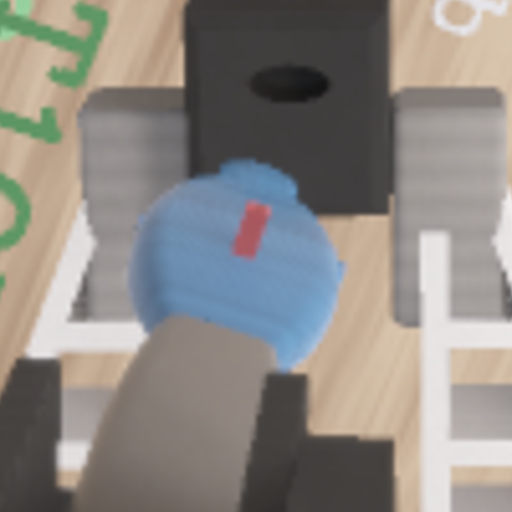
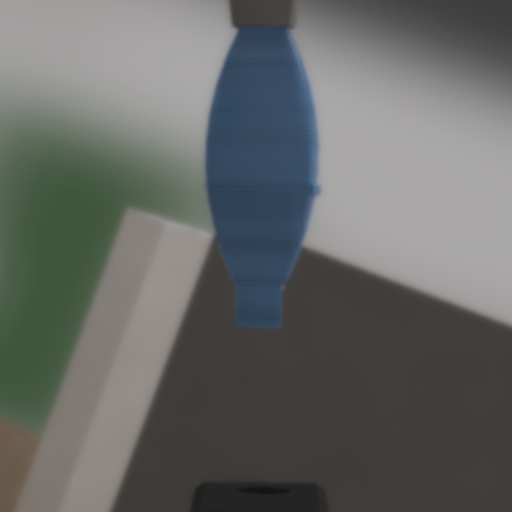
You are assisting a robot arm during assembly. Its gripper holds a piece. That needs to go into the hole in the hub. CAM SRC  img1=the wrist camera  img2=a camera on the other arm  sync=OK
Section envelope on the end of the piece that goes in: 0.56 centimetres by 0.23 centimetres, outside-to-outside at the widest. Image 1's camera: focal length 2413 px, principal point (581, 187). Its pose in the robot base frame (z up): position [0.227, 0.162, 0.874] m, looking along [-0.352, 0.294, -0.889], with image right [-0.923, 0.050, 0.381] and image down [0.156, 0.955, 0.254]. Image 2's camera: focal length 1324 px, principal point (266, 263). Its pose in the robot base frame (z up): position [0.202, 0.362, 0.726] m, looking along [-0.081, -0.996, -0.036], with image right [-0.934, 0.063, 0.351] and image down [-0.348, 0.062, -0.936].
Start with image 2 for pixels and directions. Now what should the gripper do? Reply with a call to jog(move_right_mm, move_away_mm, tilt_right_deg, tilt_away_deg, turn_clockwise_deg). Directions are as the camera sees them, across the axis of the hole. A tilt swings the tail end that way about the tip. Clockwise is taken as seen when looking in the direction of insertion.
jog(0.9, 1.8, 0, 1, -19)
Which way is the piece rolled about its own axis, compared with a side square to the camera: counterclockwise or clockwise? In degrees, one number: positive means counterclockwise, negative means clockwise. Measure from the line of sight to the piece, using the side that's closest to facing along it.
-20
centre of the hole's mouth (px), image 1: (289, 84)
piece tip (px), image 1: (259, 178)
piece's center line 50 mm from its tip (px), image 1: (183, 472)
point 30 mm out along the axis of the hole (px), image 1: (259, 197)
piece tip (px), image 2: (258, 326)
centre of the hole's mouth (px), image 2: (263, 490)
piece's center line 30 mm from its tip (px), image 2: (263, 64)
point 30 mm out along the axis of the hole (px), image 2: (267, 235)
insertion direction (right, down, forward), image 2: [-0.02, 1.00, 0.06]
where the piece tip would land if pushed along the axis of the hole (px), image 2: (255, 494)
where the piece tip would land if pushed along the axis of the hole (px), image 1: (278, 106)
